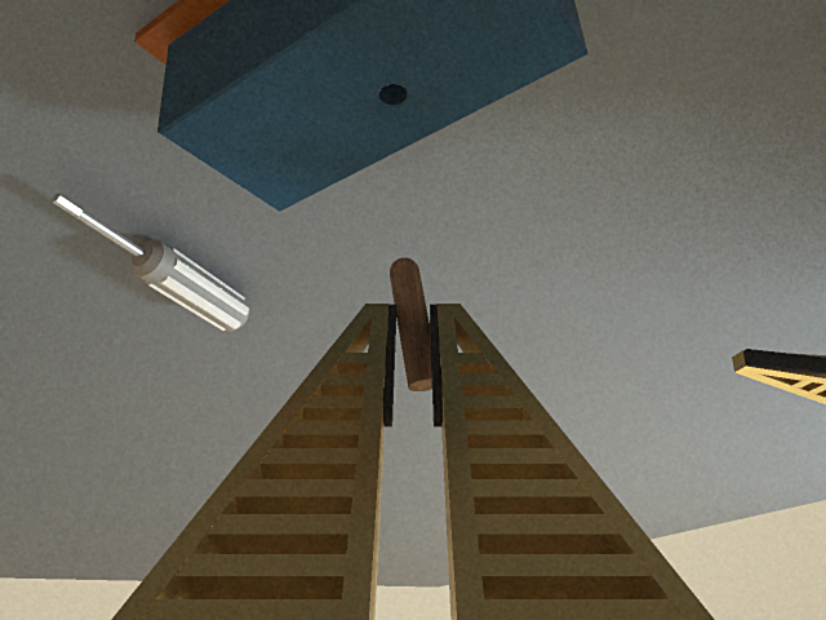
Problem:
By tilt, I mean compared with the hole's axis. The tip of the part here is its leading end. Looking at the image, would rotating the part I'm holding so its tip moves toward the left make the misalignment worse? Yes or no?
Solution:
Yes

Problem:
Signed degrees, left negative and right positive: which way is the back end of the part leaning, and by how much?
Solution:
+5°

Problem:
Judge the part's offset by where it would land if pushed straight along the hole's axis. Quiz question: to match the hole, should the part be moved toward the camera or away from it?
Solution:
Toward it

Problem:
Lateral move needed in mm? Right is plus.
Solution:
1 mm

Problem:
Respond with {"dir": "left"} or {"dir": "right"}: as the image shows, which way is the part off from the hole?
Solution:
{"dir": "left"}

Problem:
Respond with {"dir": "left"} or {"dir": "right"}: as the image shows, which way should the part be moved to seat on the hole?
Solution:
{"dir": "right"}
